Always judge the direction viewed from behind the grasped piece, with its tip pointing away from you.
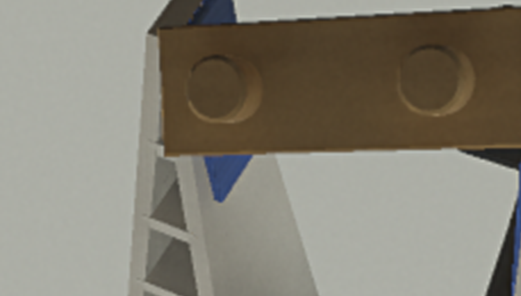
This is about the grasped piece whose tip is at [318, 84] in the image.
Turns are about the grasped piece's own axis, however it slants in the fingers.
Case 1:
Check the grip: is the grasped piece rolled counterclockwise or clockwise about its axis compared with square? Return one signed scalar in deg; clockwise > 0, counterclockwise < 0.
19.6
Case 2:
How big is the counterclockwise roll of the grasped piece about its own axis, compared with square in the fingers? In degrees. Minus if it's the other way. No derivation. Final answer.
-19.6
